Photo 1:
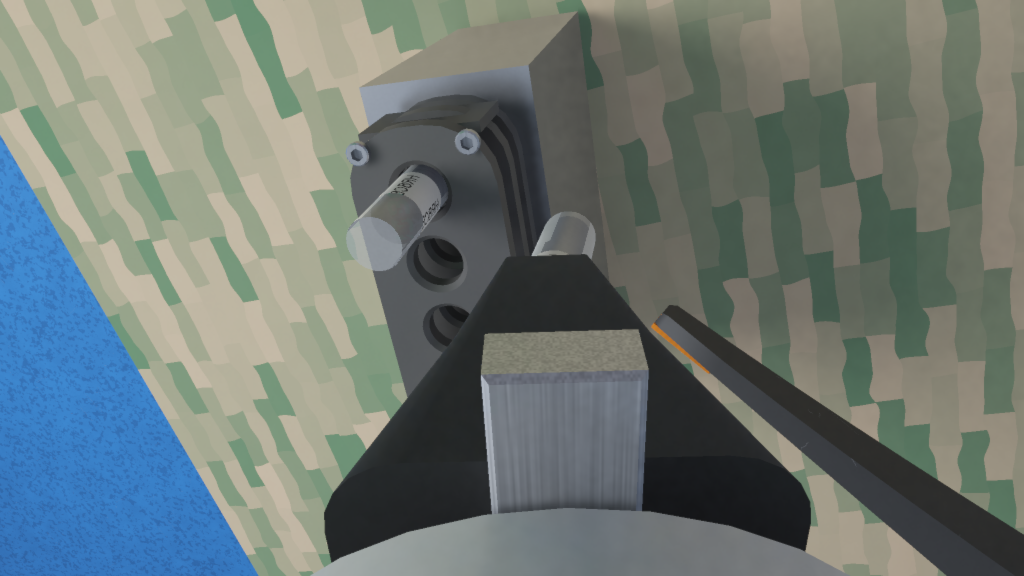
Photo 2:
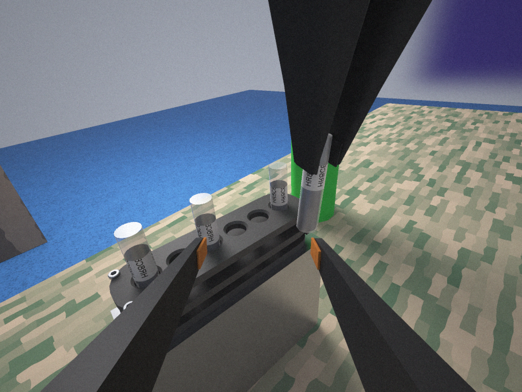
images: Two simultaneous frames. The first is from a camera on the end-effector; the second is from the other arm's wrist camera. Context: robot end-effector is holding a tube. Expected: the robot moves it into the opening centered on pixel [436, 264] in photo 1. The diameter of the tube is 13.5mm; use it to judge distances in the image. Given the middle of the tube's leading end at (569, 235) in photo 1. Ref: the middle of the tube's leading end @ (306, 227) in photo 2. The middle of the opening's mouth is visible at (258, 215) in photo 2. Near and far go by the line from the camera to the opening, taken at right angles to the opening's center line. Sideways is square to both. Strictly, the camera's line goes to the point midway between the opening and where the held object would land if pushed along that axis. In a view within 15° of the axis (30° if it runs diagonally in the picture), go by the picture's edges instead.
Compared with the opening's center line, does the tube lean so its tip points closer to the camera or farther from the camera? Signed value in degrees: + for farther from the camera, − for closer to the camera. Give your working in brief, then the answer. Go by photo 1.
Tip at (569, 235)
10 mm back along its center line: (565, 248)
If it were straight, that would be at (564, 252)
The difference has a component of 3.6 px closer to the camera
At about 3.71 px/mm, that's 3.6 / 3.71 = 1.0 mm
Its rear end leans asin(1.0 / 10) = 6° that way, so its tip points farther from the camera
Answer: 6
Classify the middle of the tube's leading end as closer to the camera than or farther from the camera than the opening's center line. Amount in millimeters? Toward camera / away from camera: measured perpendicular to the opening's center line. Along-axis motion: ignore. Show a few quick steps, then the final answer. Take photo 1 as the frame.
Photo 1: tip at (569, 235), opening at (436, 264)
Photo 2: tip at (306, 227), opening at (258, 215)
Let g be the gap along the axis, d the offset away from photo 1's camera, and s the offset to the right in photo 1
s ≈ 28.1 mm
In photo 1 it looks -25.0 mm out along the axis: 0.52 g + 0.84 d - 0.11 s = -25.0
In photo 2 it looks -10.5 mm out along the axis: 0.83 g - 0.03 d - 0.56 s = -10.5
Solving: g = 5.2 mm, d = -29.3 mm
Answer: Closer, 29.3 mm
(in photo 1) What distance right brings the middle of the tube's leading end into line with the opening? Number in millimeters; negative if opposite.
-28.1
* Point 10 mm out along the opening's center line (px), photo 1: (425, 280)
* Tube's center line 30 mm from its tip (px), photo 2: (312, 186)
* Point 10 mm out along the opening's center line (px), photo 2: (257, 204)
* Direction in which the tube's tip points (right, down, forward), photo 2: [-0.02, 0.87, 0.48]
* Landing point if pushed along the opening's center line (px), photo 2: (306, 234)
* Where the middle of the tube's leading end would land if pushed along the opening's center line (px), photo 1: (572, 227)
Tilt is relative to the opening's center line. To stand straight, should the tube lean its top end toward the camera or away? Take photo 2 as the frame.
toward
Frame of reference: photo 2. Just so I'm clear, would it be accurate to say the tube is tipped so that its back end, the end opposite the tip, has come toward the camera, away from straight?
No
